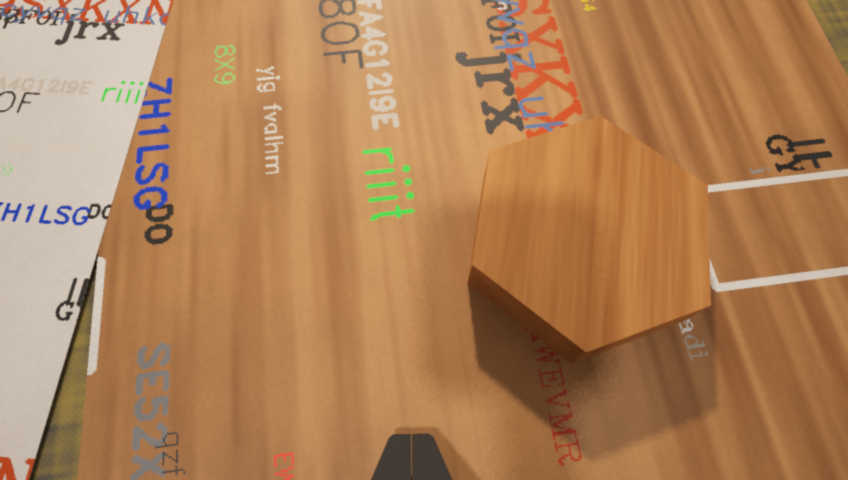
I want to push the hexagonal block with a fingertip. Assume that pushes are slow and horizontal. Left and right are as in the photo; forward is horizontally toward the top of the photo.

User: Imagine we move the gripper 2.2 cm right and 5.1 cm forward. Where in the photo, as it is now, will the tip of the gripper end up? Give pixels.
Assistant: (504, 219)

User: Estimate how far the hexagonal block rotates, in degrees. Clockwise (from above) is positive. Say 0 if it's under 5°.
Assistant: 25

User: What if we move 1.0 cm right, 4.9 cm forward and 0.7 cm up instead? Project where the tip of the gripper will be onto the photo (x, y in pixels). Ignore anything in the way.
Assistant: (456, 214)
